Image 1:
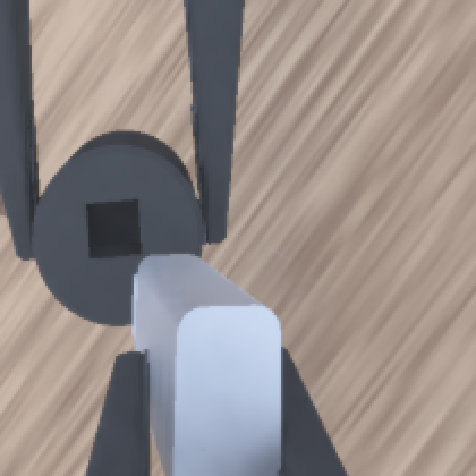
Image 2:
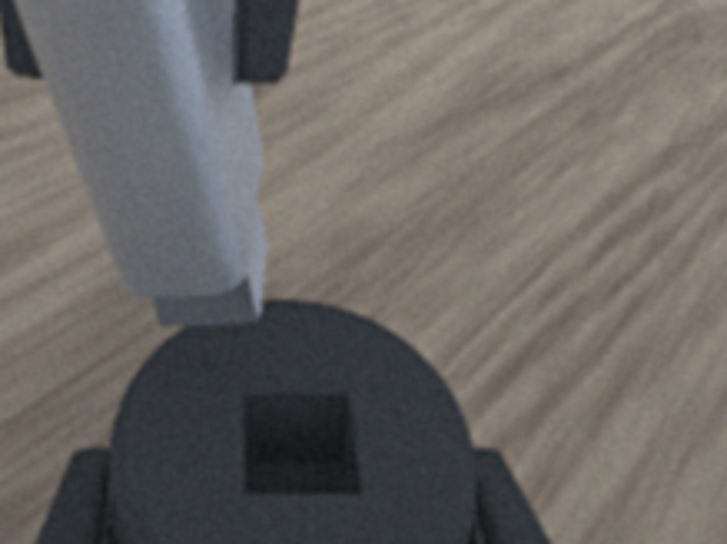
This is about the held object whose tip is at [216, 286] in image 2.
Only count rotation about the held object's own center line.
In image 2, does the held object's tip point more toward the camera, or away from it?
away
